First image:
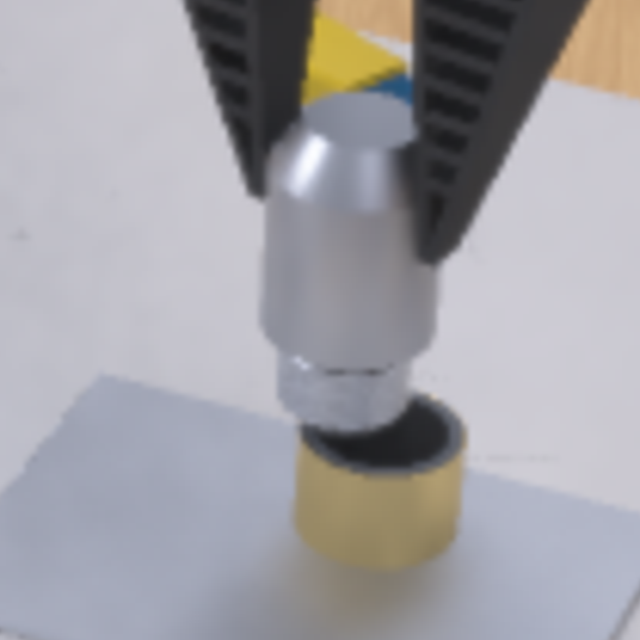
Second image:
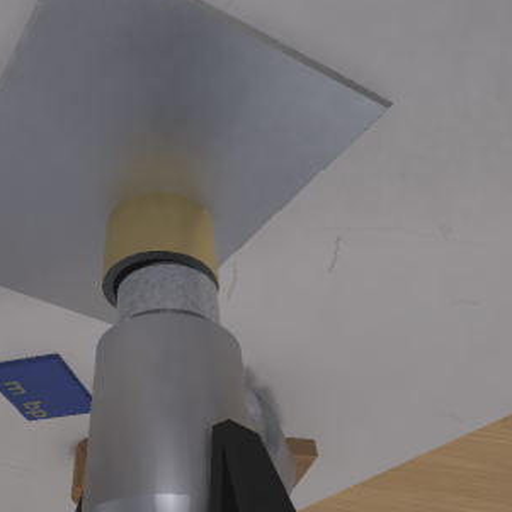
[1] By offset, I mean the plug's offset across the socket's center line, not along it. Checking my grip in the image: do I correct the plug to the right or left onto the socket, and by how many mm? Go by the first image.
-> Right, 6 mm
